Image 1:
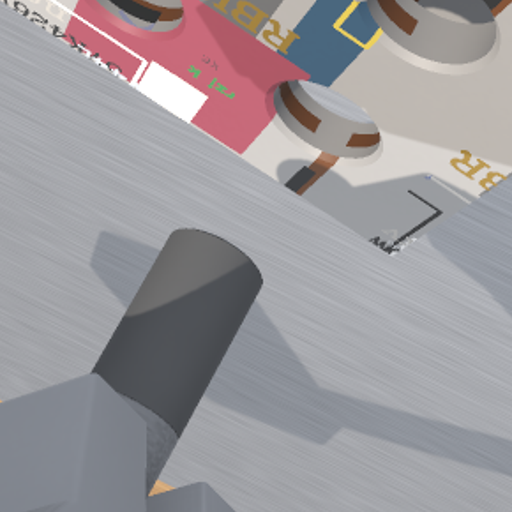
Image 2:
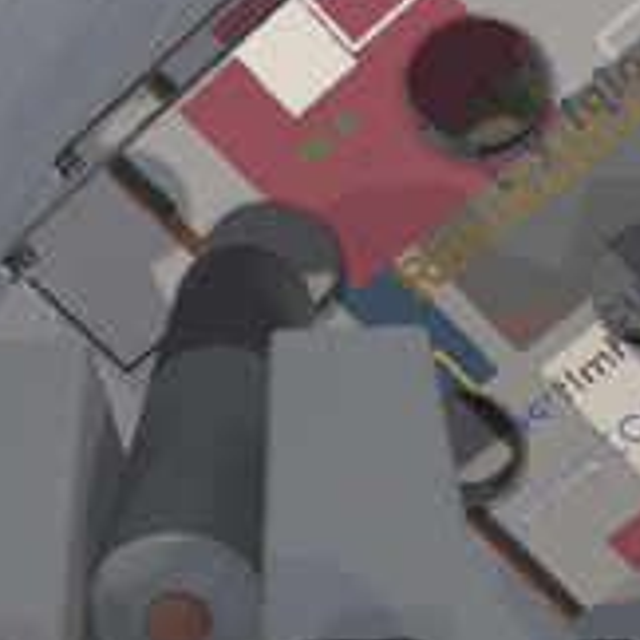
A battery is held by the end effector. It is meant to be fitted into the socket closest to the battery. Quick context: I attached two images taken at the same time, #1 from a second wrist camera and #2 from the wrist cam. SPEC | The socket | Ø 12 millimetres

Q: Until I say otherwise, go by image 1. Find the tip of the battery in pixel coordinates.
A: (217, 258)

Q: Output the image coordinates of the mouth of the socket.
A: (323, 124)

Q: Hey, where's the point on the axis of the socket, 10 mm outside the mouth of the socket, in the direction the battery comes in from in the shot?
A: (280, 203)

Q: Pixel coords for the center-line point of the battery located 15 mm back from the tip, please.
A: (147, 383)

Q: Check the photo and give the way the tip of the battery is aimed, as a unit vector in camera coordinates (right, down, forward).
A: [0.45, -0.84, 0.30]

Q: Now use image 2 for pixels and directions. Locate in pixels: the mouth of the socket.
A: (269, 271)

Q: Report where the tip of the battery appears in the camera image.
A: (244, 306)

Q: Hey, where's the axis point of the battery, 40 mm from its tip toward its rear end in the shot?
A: (186, 580)

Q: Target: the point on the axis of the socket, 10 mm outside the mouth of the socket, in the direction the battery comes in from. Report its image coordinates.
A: (259, 318)

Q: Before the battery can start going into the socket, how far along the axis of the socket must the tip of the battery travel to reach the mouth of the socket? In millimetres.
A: 17.2 mm

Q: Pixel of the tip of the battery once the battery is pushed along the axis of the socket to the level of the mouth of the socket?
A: (263, 225)

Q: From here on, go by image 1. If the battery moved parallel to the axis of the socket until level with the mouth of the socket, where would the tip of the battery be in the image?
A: (291, 123)

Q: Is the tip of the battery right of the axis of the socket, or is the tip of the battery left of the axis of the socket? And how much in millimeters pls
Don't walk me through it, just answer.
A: Left, 2.9 mm

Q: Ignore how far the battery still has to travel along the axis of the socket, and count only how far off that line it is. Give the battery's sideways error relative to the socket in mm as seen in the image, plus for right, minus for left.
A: -2.9 mm

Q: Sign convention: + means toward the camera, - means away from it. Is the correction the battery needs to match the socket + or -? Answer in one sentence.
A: The correction is +.

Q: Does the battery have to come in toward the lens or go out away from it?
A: in

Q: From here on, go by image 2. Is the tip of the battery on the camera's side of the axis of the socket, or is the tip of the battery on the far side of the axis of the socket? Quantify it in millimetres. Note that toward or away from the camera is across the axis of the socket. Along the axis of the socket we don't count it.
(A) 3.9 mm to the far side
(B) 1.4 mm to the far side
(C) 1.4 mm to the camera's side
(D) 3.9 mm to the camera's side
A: D

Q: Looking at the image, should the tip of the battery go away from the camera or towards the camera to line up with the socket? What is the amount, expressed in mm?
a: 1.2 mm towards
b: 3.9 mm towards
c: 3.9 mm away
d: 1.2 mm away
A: c
